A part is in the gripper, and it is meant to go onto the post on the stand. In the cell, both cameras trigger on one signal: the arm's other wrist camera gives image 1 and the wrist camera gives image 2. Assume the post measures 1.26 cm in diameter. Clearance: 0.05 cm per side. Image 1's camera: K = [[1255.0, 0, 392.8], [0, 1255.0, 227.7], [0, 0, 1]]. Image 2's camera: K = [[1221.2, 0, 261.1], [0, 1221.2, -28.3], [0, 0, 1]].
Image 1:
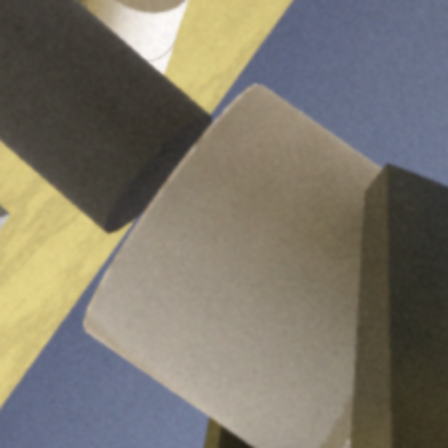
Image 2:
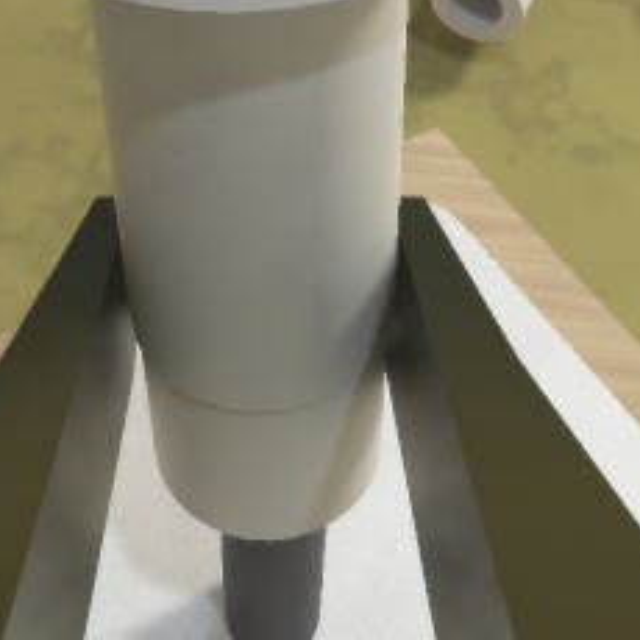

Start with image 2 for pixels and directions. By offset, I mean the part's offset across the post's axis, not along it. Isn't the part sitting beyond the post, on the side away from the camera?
No
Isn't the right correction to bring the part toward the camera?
No
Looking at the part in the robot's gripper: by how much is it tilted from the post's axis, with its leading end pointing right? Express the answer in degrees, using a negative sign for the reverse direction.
2
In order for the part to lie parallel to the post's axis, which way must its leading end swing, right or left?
Left
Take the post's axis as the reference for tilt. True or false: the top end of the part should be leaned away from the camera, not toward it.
False
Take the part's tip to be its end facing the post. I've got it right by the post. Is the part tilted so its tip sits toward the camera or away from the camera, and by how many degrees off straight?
Tip toward the camera, 7°
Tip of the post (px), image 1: (159, 174)
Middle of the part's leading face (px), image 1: (173, 205)
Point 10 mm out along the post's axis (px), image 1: (253, 255)
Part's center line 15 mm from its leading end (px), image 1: (330, 315)
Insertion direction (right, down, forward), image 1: [-0.76, -0.65, 0.04]
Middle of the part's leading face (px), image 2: (268, 434)
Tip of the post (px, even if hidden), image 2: (274, 427)
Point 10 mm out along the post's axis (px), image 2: (275, 376)
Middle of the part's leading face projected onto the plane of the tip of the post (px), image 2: (268, 448)
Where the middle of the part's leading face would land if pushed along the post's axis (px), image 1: (145, 181)
